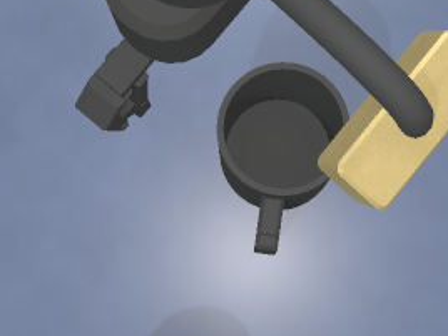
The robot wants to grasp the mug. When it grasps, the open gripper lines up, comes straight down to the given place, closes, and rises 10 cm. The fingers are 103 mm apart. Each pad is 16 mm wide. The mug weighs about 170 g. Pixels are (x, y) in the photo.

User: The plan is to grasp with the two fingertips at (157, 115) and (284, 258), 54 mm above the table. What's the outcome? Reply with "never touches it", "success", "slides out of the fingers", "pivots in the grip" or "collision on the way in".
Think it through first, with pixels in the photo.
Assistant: Way in: clear.
The fingers overlap it by 11 mm from their tips.
Width at the pads: 16 mm
Once gripped, the pads press on it head-on.
Weight: about 170 g
Center of mass: (278, 154), 48 mm horizontally from the middle of where it's gripped
The pads can hold that.
Answer: success
